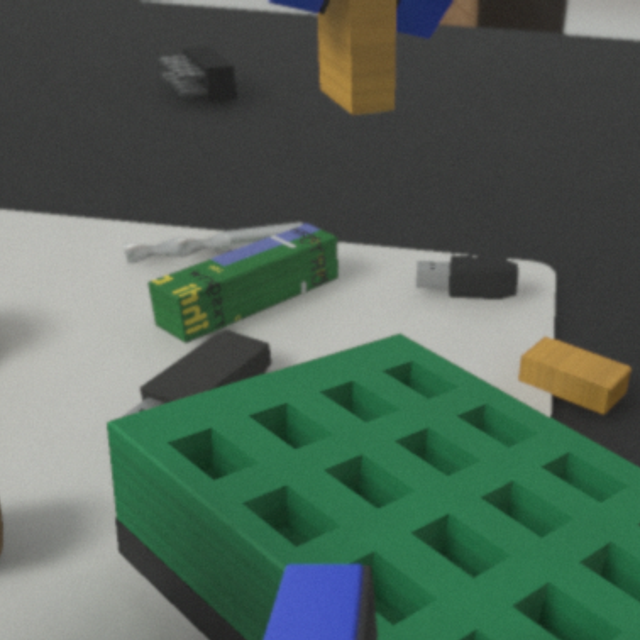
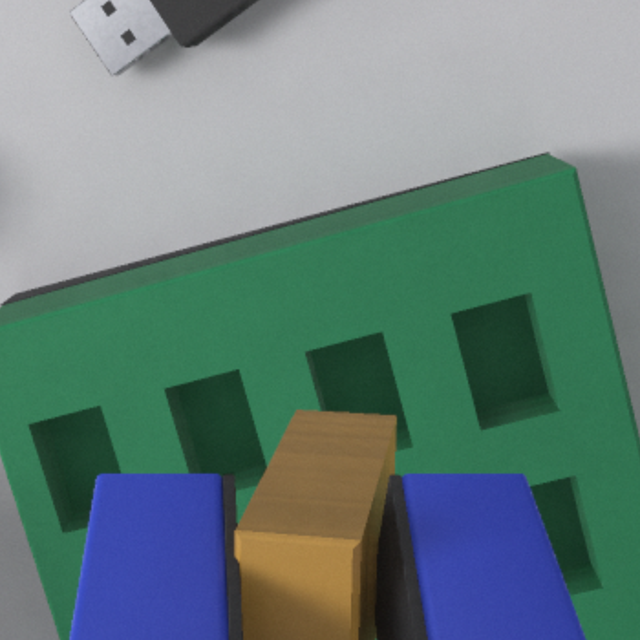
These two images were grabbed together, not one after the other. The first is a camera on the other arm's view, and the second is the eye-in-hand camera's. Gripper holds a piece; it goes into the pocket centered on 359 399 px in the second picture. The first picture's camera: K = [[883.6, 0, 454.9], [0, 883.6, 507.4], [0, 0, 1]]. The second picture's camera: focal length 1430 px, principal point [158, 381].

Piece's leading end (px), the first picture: [357, 101]
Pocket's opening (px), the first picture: [359, 400]
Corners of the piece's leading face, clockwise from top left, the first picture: [324, 92], [360, 88], [390, 110], [353, 115]
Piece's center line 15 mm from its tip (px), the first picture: [356, 19]
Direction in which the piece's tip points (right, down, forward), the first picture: [-0.06, 0.74, 0.67]
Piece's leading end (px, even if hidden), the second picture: [344, 488]
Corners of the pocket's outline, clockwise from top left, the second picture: [304, 351], [382, 331], [413, 447], [336, 466]
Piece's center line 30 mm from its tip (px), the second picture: [297, 626]
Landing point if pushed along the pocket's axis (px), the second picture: [341, 348]
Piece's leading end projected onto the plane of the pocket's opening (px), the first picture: [337, 387]
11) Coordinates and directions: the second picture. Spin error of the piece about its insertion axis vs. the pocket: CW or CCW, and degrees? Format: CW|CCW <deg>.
CW 16
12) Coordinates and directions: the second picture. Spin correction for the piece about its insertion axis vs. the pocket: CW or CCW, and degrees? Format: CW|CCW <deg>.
CCW 16
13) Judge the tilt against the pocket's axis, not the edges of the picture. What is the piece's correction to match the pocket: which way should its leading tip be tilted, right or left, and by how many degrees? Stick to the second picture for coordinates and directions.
Left, 7 degrees
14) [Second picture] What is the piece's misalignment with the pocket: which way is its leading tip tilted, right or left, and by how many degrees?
Right, 7 degrees
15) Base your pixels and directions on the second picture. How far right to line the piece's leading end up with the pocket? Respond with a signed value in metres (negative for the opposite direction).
0.003
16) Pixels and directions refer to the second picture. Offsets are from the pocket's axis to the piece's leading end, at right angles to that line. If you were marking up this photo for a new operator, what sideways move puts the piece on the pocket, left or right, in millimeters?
Right, 3 mm
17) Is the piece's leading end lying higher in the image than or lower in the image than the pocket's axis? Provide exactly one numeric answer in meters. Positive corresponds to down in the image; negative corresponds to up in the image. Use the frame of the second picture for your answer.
-0.007
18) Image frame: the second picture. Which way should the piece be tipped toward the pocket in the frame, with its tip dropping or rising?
dropping
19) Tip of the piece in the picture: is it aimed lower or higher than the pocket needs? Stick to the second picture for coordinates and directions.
higher
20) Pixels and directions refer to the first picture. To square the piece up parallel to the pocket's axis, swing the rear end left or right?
Right
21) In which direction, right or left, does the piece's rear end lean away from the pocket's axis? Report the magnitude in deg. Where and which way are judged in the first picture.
Left, 5°
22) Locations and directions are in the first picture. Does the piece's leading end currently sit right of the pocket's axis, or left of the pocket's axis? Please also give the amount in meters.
Left, 0.006 m
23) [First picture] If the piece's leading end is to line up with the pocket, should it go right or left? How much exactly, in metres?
Right, 0.006 m
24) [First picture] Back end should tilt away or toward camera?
away
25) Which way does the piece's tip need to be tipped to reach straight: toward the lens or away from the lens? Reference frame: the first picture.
Toward the lens, by 6°.
